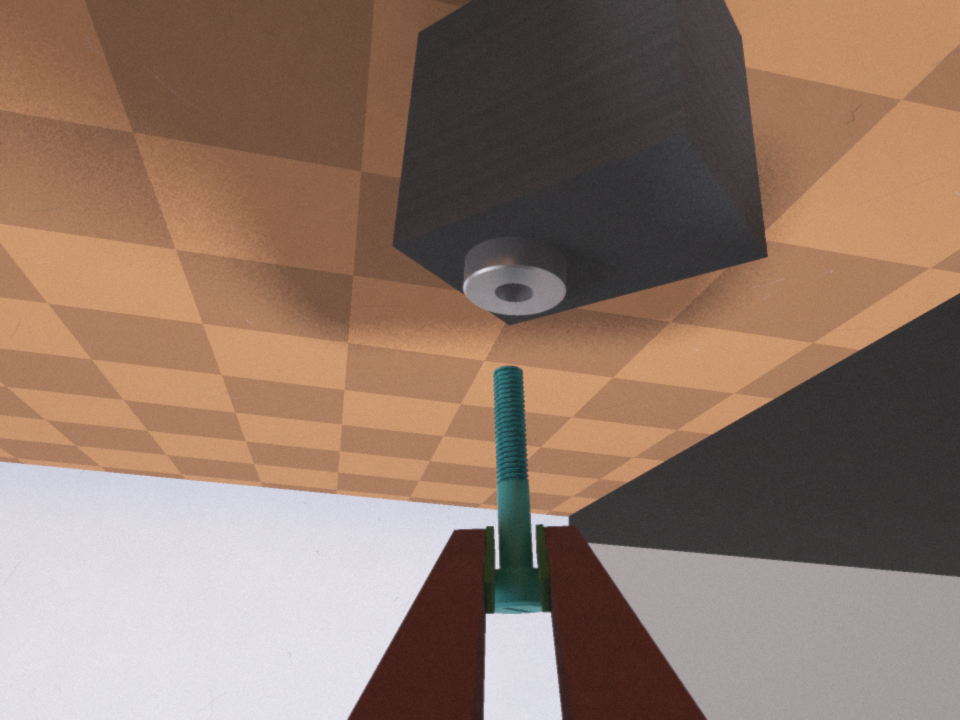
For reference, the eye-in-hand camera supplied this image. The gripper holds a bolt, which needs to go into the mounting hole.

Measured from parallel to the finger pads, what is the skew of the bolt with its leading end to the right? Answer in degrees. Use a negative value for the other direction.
0
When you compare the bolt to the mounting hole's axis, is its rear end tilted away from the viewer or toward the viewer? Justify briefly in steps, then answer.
Leading end at [508, 371]
30 mm back along its center line: [514, 527]
If it were straight, that would be at [501, 528]
The difference has a component of 1.5 px toward the viewer
At about 1.02 px/mm, that's 1.5 / 1.02 = 1.5 mm
Its rear end leans asin(1.5 / 30) = 3° that way, so its leading end points away from the viewer
Answer: Toward
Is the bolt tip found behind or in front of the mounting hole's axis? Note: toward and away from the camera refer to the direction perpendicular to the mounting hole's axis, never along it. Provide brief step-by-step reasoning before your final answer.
Leading end at [508, 371], mounting hole at [514, 292]
Gap along the axis ≈ 10.2 mm
Pushed straight in, it lands at [510, 323]
Its miss has a component of 31.0 px away from the viewer
Scale that way ≈ 2.42 px/mm
Offset = 31.0 / 2.42 = 12.8 mm
Answer: Behind
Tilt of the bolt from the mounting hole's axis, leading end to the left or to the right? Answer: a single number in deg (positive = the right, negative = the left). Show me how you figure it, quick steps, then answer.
Leading end at [508, 371]
30 mm back along its center line: [514, 527]
If it were straight, that would be at [501, 528]
The difference has a component of 13.4 px to the right
At about 5.72 px/mm, that's 13.4 / 5.72 = 2.3 mm
Its rear end leans asin(2.3 / 30) = 4° that way, so its leading end points to the left
Answer: -4
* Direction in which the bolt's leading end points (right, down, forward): [-0.02, -0.90, 0.44]
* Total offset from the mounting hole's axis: 12.8 mm
